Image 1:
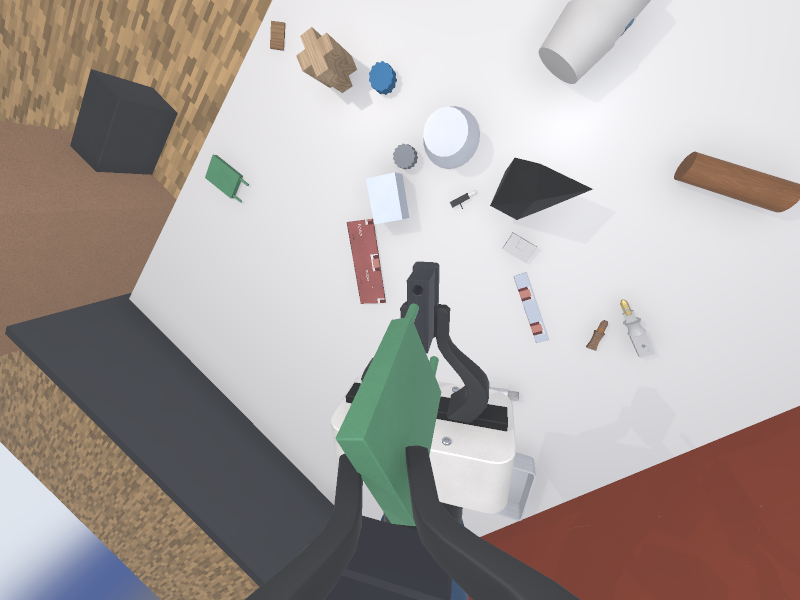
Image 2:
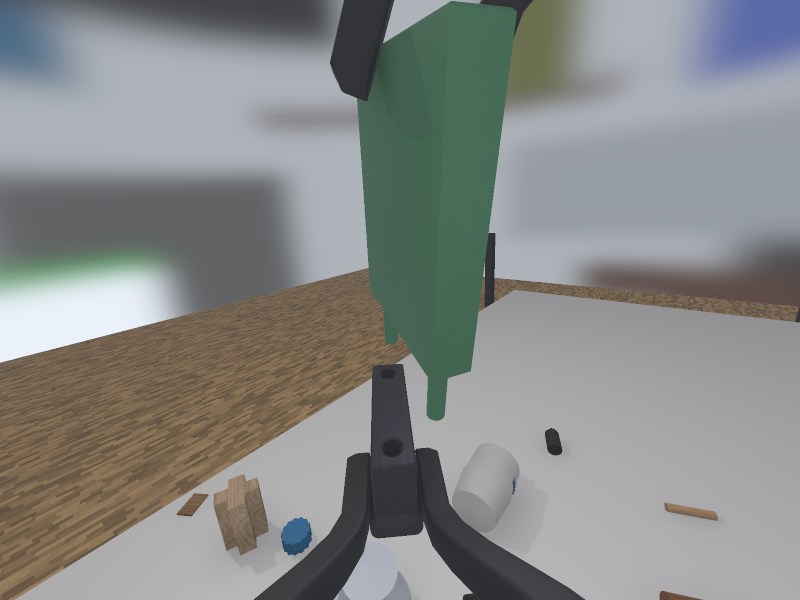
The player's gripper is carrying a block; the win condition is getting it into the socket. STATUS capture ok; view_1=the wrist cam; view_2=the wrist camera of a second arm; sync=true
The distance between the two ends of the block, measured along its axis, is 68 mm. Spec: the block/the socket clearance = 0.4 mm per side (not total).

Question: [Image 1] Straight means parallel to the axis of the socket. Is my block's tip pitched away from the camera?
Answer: No.
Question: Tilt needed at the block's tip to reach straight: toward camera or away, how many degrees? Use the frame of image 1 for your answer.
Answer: Away, 6.4°
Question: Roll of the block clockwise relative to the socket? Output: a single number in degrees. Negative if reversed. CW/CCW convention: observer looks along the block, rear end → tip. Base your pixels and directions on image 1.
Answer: -17.0
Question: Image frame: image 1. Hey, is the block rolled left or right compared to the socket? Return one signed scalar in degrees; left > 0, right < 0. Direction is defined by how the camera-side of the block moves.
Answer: +17.0
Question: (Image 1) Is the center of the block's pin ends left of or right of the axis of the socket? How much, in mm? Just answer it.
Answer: 5.9 mm right
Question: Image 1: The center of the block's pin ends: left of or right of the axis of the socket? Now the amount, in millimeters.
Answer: 5.9 mm right
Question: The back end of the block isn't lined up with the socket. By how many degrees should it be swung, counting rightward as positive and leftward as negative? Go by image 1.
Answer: -2.9°
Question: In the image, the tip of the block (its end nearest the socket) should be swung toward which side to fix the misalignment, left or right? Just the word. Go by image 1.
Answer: right
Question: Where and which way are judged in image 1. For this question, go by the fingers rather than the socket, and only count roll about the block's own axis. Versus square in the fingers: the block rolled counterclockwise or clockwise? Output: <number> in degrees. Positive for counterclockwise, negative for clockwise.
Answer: +20.3
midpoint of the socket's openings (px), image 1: [417, 318]
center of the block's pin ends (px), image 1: [425, 333]
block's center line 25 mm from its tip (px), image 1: [412, 373]
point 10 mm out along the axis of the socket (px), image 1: [412, 328]
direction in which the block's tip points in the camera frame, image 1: [0.25, -0.52, 0.82]
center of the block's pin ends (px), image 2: [410, 373]
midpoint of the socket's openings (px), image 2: [390, 404]
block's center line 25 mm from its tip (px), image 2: [410, 288]
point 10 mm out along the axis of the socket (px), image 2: [388, 374]
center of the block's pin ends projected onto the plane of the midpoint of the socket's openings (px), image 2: [411, 406]
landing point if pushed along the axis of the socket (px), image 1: [429, 322]
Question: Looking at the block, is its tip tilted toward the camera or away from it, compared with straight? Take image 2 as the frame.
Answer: away
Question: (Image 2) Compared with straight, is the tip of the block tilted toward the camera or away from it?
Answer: The tip is tilted 7.0° away from the camera.
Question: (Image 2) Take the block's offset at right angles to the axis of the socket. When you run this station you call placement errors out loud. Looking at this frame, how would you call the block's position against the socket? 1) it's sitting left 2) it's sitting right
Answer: 2
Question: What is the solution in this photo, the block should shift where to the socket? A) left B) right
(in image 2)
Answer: A
